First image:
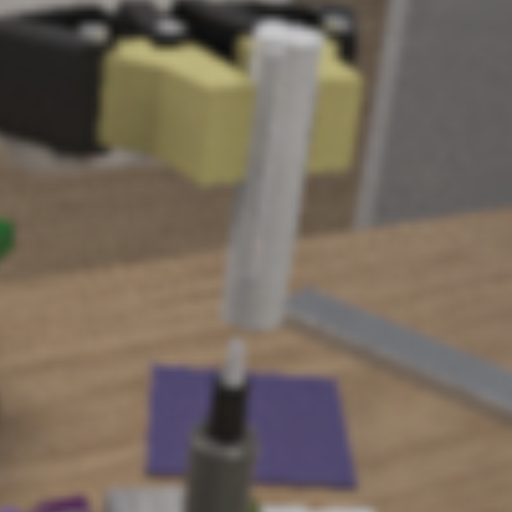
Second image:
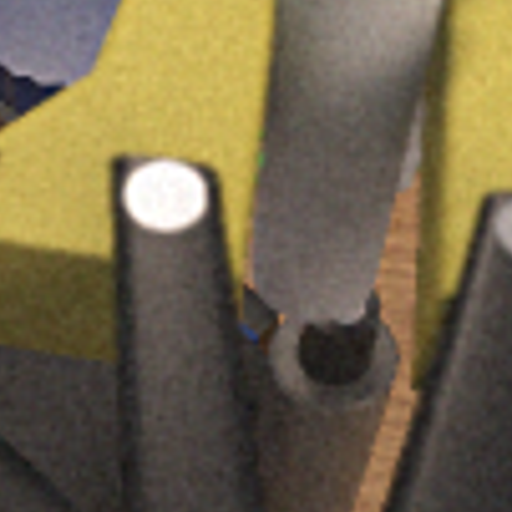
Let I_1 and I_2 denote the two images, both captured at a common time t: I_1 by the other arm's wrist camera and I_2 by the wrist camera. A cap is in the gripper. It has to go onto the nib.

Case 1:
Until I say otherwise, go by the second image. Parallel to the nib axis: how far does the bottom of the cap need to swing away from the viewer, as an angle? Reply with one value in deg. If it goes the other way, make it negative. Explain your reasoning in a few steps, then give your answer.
If it were straight, the cap would be seen about 27° from end-on
It's seen about 27° from end-on
Its top leans 27 - 27 = 0°
Answer: 0
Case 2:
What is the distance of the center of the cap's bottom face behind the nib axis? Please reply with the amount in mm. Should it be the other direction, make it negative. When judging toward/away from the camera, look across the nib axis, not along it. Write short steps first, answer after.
The second image: bottom at (313, 269), nib at (352, 271)
The first image: bottom at (251, 316), nib at (237, 343)
Let g be the gap along the axis, d the offset away from the second image's camera, and s the offset to the right in the second image
s ≈ -3.6 mm
In the second image it looks -0.5 mm out along the axis: 0.45 g + 0.89 d + 0.02 s = -0.5
In the first image it looks 5.4 mm out along the axis: 0.87 g - 0.43 d - 0.24 s = 5.4
Solving: g = 4.0 mm, d = -2.5 mm
Answer: -2.5
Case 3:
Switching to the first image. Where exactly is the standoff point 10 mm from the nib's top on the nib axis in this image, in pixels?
(243, 296)
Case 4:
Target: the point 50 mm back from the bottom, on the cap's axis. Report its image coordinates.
(285, 61)
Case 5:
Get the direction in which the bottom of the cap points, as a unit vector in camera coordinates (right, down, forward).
[-0.11, 0.90, 0.42]
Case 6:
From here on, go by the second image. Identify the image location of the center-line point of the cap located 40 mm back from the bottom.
(352, 33)
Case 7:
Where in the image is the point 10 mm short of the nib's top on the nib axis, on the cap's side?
(362, 224)
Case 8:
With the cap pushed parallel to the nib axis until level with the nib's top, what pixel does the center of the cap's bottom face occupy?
(310, 286)
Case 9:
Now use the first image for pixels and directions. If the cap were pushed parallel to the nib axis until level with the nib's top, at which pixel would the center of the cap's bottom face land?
(249, 334)
